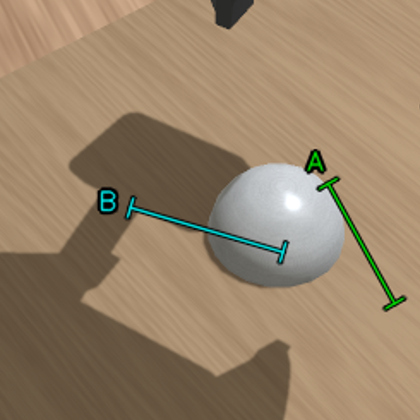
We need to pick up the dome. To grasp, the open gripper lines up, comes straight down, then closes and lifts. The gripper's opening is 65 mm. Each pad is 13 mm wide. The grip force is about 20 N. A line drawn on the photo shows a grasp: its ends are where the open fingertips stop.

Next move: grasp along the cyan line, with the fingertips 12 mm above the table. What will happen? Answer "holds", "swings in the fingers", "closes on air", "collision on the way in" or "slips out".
collision on the way in
